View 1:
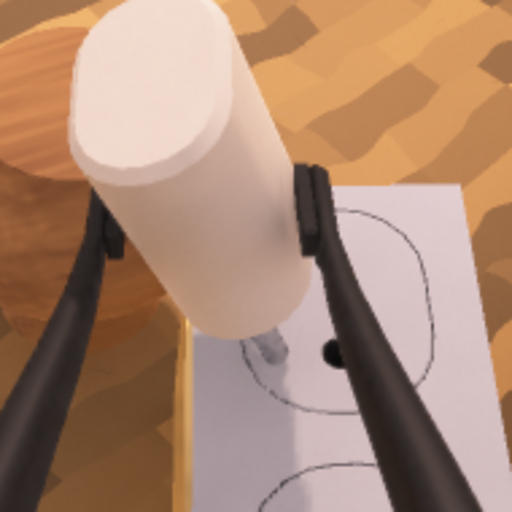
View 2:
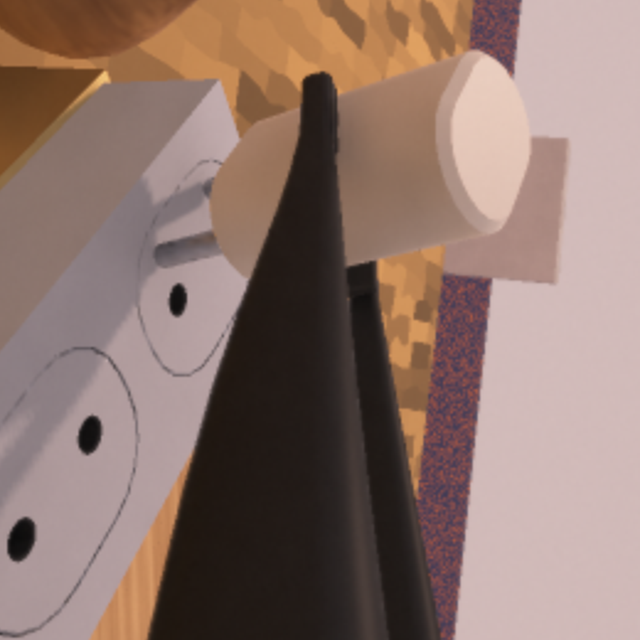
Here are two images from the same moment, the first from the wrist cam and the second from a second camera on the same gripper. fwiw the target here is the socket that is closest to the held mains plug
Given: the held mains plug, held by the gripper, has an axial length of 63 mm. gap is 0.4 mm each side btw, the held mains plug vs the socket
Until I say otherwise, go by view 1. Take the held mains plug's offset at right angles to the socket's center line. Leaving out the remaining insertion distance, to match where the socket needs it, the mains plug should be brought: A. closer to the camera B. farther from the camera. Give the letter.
B

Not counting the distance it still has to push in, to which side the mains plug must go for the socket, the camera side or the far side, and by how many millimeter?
To the far side, 2.1 mm.

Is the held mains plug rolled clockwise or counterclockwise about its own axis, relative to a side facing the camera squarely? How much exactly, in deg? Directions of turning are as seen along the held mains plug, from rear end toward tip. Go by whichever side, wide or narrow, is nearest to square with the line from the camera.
clockwise, 23 degrees

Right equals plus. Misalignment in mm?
-10.4 mm

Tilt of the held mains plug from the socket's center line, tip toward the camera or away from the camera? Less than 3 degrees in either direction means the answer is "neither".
away

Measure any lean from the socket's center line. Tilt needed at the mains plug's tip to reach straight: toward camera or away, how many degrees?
Toward, 4°

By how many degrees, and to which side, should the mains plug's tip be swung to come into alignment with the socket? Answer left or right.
17 degrees, left

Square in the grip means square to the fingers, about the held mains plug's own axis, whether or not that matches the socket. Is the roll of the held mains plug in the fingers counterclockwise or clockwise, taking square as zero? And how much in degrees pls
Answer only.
0 degrees
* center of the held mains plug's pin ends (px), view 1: (274, 305)
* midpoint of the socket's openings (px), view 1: (335, 304)
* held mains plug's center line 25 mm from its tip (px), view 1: (232, 229)
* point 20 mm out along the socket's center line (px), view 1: (345, 239)
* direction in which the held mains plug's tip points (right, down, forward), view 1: [0.26, 0.55, 0.79]
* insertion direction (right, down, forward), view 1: [-0.04, 0.61, 0.79]
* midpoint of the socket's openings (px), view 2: (200, 265)
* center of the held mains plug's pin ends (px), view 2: (186, 222)
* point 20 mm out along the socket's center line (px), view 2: (298, 269)
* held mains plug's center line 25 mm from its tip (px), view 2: (294, 192)
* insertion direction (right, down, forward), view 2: [-0.94, 0.00, 0.34]
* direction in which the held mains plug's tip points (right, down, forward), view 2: [-0.83, 0.23, 0.51]
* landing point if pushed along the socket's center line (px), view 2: (181, 222)
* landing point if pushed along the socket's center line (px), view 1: (274, 307)
